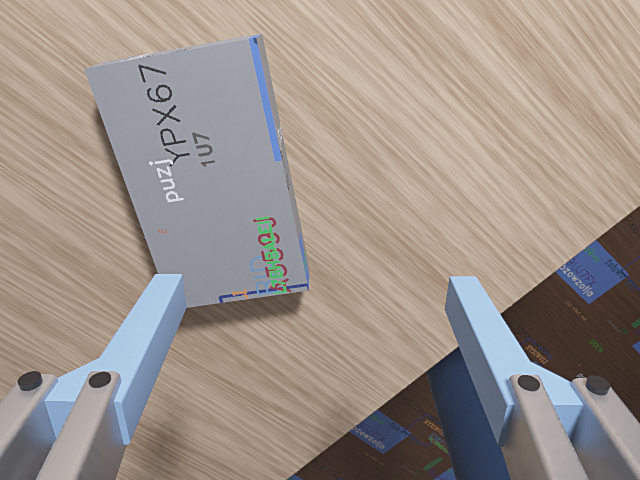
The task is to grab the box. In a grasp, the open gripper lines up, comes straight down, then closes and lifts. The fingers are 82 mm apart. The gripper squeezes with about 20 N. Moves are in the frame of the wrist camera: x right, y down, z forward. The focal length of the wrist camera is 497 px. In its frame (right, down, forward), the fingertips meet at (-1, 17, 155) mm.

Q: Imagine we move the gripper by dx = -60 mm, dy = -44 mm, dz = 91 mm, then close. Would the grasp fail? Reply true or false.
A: true

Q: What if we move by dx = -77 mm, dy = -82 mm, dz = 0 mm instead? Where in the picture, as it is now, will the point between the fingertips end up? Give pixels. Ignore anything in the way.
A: (69, 30)

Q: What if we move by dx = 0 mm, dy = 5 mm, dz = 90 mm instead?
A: (317, 282)

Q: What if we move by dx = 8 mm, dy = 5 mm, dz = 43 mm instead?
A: (335, 294)

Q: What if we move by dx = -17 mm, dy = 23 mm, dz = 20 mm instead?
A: (268, 352)
